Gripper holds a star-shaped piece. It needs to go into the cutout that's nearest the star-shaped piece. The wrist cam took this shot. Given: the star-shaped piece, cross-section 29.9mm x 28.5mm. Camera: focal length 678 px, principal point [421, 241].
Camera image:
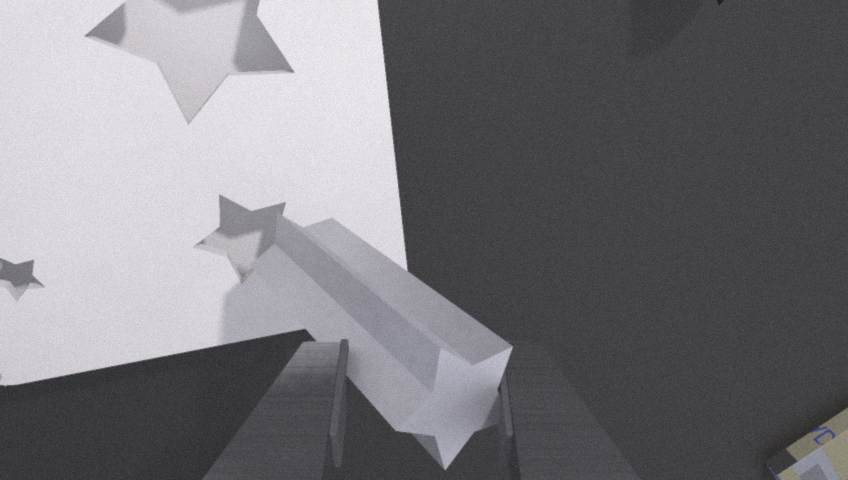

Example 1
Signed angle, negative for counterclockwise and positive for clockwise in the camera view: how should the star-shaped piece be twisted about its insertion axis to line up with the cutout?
-5°
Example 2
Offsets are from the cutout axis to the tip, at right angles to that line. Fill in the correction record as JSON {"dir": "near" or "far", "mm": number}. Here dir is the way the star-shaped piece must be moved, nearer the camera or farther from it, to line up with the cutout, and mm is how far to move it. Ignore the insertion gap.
{"dir": "far", "mm": 2.7}
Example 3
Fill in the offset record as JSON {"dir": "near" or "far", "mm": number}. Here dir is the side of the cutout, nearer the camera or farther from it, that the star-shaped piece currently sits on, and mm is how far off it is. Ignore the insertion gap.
{"dir": "near", "mm": 2.7}
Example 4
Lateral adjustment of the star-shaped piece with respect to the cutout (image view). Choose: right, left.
Left
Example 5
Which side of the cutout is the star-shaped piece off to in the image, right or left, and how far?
Right, 15.8 mm
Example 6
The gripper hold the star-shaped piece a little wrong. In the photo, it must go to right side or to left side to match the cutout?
Left side
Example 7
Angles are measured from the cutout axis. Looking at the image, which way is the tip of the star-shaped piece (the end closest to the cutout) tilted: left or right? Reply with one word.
left
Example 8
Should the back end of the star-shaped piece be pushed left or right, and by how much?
Left, 18°
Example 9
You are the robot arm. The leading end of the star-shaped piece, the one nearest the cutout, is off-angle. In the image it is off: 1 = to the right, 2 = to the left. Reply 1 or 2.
2
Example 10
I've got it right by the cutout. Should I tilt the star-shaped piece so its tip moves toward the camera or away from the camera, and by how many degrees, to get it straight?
Tip toward the camera, 7°
